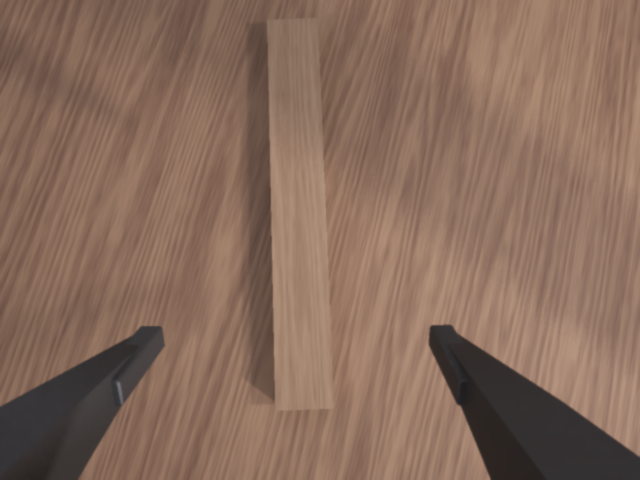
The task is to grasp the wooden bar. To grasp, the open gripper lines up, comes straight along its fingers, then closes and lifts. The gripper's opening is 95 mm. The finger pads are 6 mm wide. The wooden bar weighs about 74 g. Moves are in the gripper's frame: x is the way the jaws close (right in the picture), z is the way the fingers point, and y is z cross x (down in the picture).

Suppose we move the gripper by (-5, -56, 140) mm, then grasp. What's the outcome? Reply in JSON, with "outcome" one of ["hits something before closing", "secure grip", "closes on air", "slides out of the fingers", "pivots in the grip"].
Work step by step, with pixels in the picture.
Open fingertips: (227, 150) and (371, 148)
Their height above the table: 7 mm
Way in: clear.
The fingers overlap it by 9 mm from their tips.
Width at the pads: 33 mm
Once gripped, the pads press on it head-on.
Weight: about 74 g
Center of mass: (298, 202)
The pads can hold that.
Answer: {"outcome": "secure grip"}

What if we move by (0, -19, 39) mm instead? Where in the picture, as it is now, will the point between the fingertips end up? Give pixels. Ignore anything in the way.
(300, 251)

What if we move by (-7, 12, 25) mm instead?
(285, 331)

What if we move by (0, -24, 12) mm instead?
(296, 261)

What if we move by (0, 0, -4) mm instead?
(295, 341)

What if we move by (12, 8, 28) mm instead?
(327, 319)

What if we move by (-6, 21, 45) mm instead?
(290, 326)

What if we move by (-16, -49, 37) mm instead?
(259, 184)

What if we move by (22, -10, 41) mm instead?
(350, 269)
